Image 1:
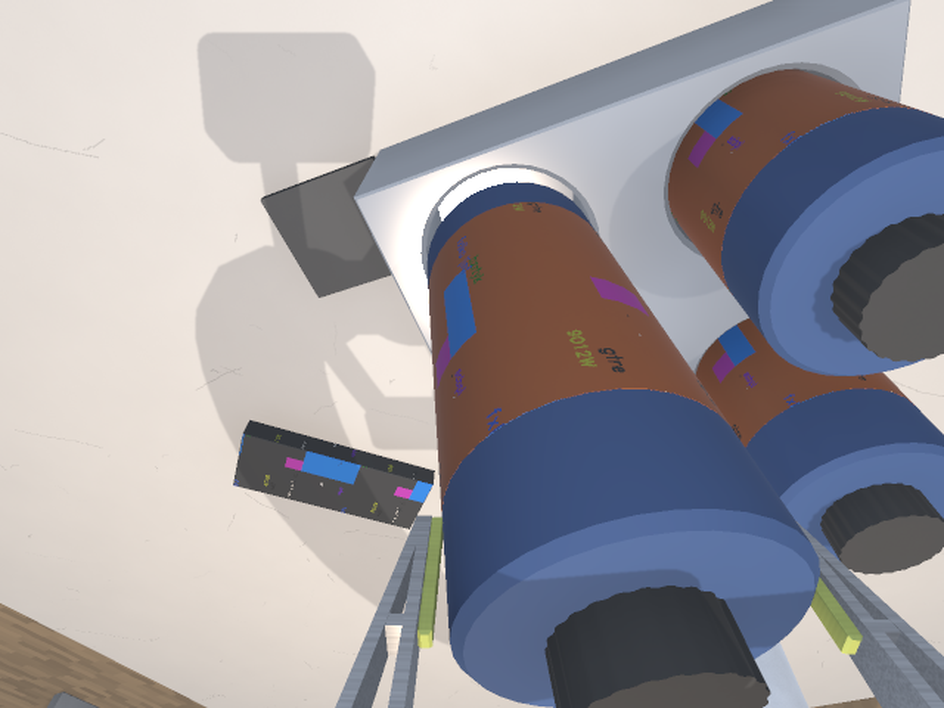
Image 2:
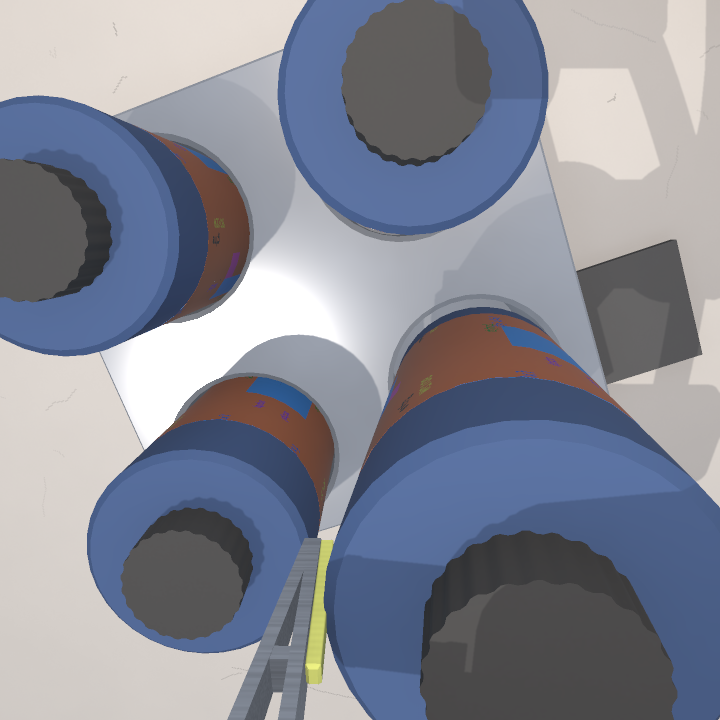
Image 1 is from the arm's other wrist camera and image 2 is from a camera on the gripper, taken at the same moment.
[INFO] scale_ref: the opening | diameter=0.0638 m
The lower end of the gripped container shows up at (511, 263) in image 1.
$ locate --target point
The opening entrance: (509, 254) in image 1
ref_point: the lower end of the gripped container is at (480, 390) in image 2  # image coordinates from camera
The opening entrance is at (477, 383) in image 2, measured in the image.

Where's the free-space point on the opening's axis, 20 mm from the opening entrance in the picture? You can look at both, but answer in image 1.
(512, 280)
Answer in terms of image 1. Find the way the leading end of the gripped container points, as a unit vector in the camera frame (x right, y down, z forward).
[-0.10, -0.60, 0.80]
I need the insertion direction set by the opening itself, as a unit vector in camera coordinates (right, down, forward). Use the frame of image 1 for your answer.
[0.02, -0.59, 0.81]
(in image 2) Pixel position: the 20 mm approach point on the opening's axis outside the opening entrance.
(486, 398)
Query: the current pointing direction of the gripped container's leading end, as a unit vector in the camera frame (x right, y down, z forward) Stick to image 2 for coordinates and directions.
[0.14, -0.21, 0.97]
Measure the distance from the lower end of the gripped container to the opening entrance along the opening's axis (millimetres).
8 mm
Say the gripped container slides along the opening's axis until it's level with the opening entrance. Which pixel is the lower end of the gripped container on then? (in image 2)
(476, 384)
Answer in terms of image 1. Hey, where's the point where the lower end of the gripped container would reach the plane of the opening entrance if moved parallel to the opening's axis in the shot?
(510, 253)
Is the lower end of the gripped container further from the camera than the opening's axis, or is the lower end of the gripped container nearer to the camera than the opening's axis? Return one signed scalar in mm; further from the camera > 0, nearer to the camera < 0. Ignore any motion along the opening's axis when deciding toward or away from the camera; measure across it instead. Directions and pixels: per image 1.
0
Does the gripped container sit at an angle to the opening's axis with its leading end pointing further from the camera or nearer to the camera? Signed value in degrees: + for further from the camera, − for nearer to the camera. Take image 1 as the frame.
-1
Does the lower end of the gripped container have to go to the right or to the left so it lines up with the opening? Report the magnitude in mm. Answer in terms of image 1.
0 mm
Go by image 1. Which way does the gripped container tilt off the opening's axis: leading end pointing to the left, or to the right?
Left
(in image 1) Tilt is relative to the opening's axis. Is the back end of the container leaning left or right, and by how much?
Right, 7°
